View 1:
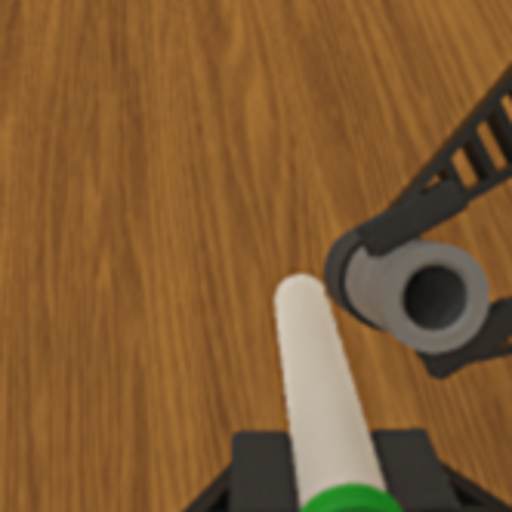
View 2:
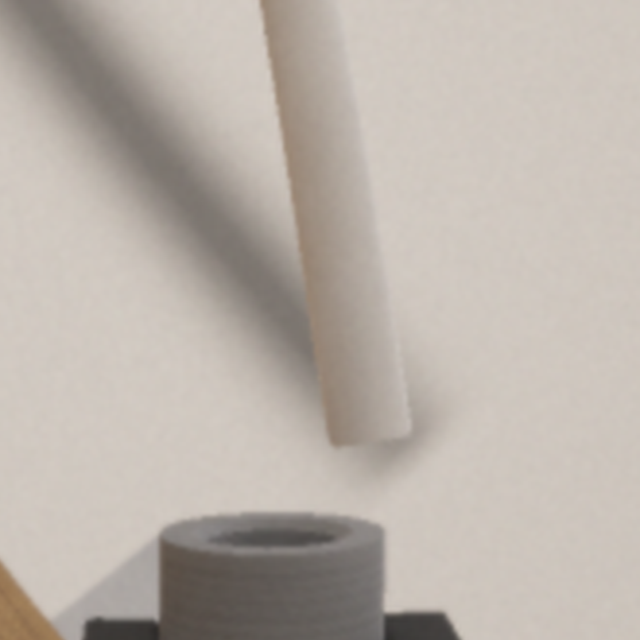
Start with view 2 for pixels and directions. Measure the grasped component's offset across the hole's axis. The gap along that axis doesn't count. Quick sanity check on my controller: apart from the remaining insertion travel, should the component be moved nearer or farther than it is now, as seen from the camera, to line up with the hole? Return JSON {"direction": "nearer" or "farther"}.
{"direction": "nearer"}

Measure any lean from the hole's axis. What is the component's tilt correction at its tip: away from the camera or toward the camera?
The tip needs 6° away from the camera.

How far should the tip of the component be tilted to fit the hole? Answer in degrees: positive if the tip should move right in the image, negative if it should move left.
-8°

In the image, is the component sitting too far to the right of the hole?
Yes

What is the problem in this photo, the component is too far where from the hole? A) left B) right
B
